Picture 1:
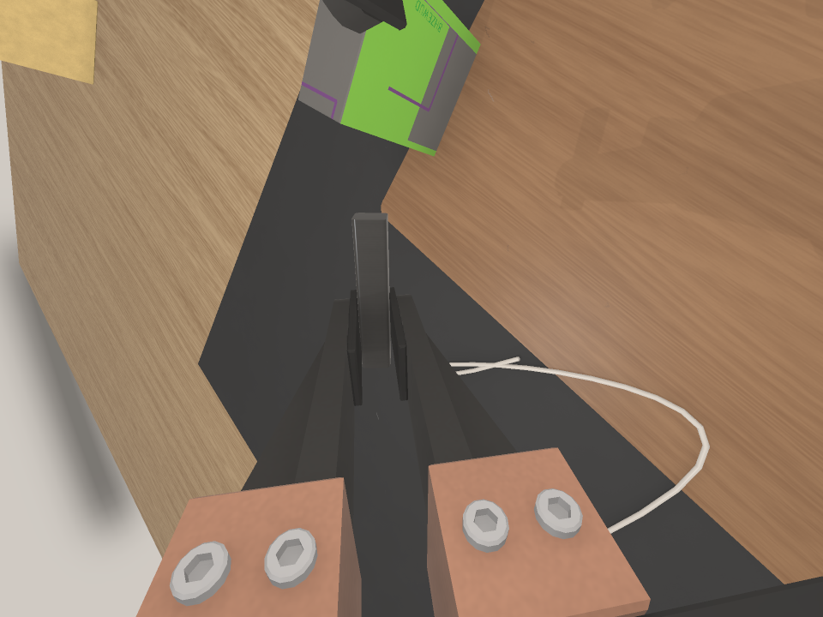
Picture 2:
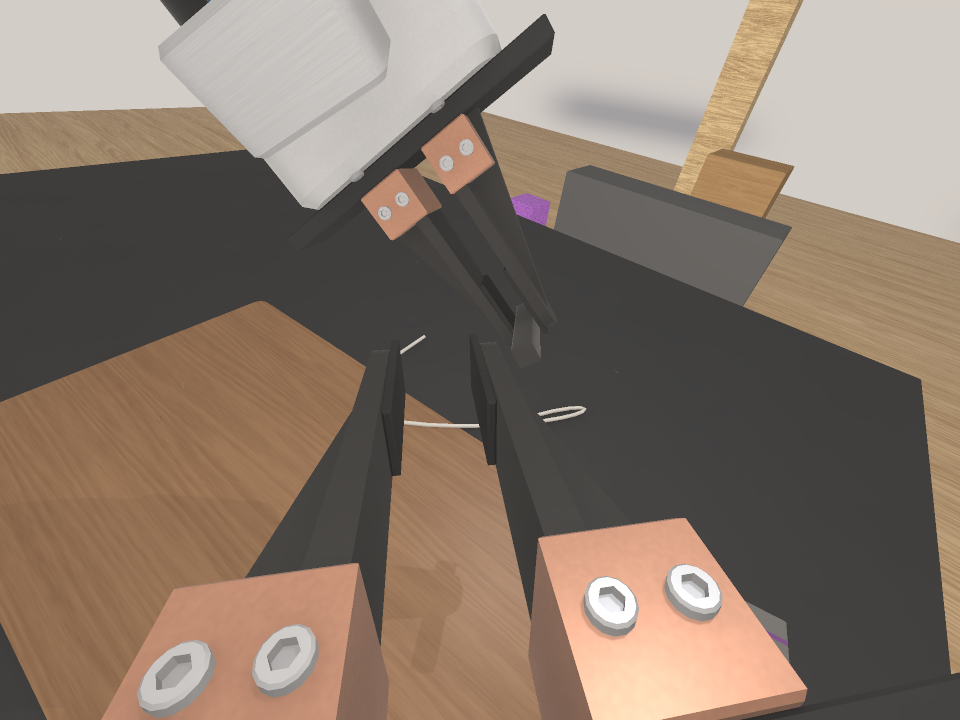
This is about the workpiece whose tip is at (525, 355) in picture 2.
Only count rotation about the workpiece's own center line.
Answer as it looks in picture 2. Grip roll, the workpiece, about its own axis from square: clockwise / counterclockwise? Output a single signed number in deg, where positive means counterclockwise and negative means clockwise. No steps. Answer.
-7
